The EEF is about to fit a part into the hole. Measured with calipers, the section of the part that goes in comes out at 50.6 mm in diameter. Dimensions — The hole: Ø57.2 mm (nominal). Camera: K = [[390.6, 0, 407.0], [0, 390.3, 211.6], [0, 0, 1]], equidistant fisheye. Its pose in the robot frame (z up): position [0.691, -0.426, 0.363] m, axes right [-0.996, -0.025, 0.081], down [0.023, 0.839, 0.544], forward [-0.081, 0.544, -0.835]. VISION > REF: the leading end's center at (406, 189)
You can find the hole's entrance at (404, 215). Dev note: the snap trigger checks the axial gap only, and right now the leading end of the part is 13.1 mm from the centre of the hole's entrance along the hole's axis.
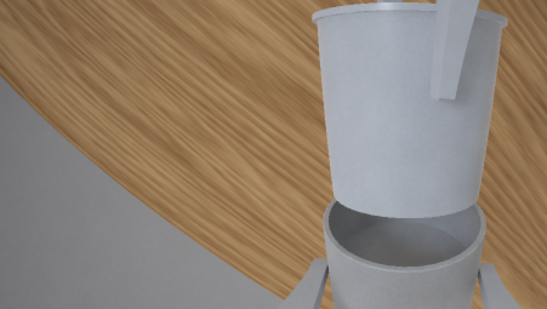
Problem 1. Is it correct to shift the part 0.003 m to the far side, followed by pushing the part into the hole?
No. Swing the part's back end 12° to the near side, pivoting on its leading end. Then make that move, and slide it straight in.
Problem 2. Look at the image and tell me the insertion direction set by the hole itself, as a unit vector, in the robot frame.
[0.00, 1.00, -0.03]
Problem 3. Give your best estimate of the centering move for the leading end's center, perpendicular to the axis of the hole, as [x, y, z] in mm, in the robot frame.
[-0.1, -0.1, -3.3]
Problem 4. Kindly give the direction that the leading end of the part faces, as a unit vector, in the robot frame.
[0.01, 0.98, 0.18]
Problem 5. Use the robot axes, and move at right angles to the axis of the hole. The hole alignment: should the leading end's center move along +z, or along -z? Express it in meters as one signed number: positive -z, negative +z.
0.003
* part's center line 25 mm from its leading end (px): (407, 118)
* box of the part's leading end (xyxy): [333, 169, 478, 218]
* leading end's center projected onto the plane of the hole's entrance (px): (405, 220)
